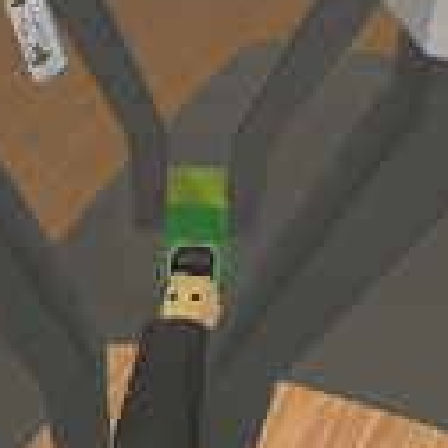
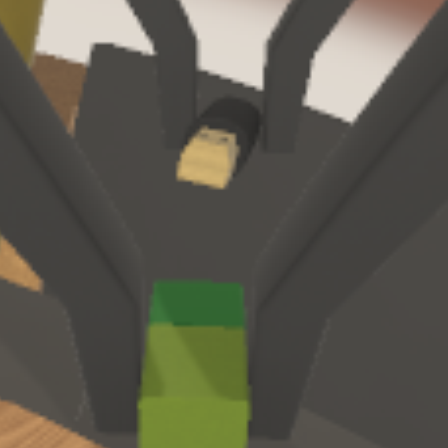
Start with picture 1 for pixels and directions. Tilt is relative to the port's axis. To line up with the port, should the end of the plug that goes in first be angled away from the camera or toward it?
away

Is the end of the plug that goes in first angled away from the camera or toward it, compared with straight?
toward

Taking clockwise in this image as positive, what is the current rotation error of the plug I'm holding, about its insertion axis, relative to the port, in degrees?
-10°

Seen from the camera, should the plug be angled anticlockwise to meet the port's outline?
No

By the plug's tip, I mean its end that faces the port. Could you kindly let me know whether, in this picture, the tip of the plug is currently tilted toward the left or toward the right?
The tip is tilted toward the right.

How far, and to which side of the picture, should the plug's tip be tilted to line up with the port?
8° to the left

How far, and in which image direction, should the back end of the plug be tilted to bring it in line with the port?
8° to the right

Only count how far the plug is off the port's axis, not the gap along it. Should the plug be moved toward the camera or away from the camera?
away from the camera
